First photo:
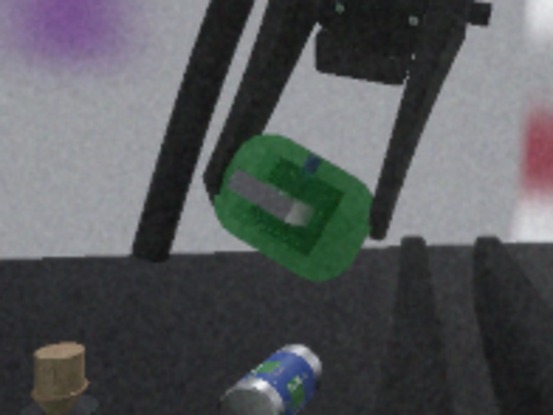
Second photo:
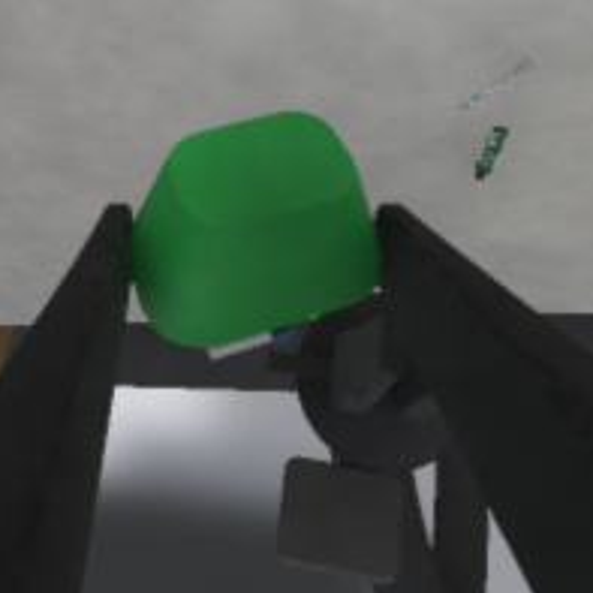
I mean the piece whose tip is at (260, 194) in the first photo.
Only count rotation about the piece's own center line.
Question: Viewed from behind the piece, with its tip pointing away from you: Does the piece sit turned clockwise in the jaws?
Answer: no
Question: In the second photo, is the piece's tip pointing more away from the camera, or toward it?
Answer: away
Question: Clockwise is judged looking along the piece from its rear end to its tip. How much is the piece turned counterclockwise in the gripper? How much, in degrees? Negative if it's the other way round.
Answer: 19
